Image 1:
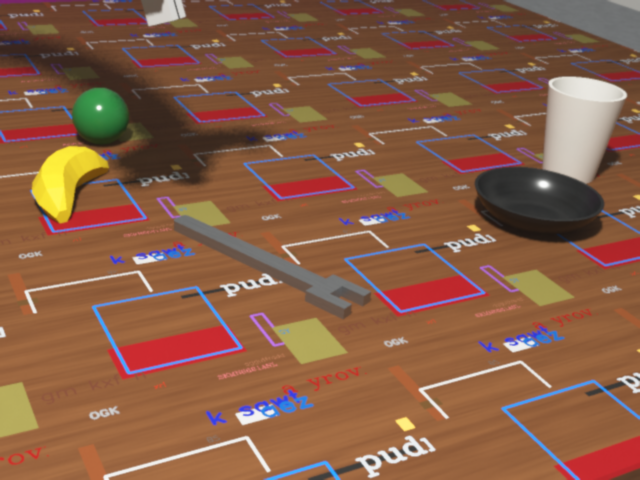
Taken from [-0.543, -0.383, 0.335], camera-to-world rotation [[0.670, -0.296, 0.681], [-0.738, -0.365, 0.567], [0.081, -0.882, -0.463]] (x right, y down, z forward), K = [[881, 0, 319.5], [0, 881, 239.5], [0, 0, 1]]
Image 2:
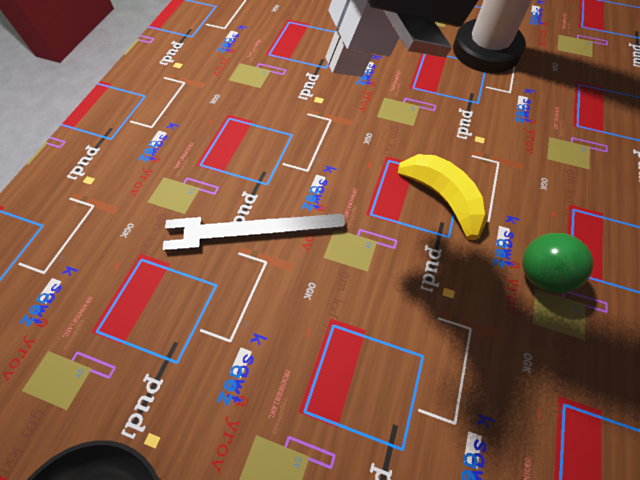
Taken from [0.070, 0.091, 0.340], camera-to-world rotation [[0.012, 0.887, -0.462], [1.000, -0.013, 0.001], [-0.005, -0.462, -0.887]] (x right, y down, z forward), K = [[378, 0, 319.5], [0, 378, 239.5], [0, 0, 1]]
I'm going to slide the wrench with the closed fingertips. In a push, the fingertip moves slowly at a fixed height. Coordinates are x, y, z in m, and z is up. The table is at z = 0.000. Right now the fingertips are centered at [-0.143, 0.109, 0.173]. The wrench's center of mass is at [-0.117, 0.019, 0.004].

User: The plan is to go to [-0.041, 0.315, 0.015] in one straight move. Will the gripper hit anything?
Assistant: Yes.
